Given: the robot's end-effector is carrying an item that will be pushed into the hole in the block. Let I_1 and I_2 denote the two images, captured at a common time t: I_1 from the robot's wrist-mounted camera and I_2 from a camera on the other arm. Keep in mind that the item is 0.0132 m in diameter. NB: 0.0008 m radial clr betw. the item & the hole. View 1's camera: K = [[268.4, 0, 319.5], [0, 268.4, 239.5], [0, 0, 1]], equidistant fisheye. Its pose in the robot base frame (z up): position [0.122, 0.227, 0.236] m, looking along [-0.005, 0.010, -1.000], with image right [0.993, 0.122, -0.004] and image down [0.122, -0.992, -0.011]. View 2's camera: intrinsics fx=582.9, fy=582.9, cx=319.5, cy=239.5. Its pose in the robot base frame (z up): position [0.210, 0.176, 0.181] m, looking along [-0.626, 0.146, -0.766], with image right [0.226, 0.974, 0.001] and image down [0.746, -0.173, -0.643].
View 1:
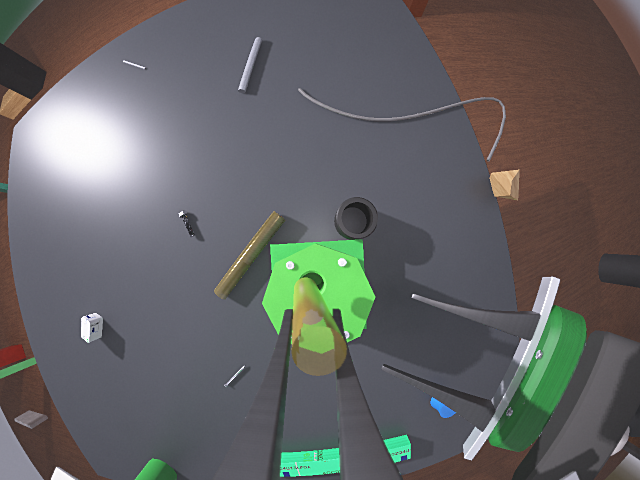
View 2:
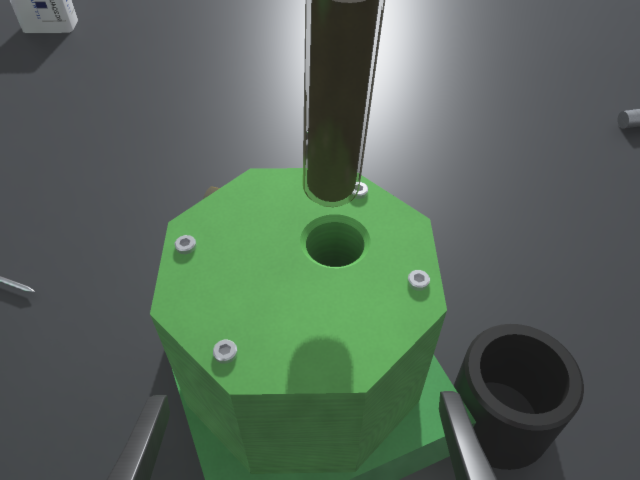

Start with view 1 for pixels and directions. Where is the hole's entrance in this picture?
[312, 284]
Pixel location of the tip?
[305, 288]
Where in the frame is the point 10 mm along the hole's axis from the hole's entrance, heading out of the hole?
[311, 286]
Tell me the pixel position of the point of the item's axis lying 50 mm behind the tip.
[310, 310]
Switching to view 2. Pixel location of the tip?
[330, 187]
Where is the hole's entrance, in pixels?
[335, 240]
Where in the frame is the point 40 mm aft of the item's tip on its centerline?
[342, 39]
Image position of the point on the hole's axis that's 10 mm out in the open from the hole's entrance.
[336, 213]
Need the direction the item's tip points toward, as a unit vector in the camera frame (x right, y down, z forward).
[-0.03, 0.57, 0.82]
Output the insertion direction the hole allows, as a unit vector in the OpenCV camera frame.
[0.00, 0.64, 0.77]
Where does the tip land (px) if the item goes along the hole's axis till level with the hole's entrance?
[330, 231]
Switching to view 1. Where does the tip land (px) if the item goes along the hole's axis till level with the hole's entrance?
[307, 284]
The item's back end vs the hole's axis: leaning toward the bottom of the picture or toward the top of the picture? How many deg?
0°
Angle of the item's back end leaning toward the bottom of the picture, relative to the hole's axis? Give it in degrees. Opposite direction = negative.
0
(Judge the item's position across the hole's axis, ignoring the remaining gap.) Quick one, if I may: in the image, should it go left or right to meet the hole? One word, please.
right
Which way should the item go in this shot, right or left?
It should go right.
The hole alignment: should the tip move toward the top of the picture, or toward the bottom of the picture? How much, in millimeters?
up, 0.2 mm
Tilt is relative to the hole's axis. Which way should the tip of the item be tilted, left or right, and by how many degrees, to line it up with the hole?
Right, 5 degrees
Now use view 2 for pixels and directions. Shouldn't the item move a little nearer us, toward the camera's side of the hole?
Yes
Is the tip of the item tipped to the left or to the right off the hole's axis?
left
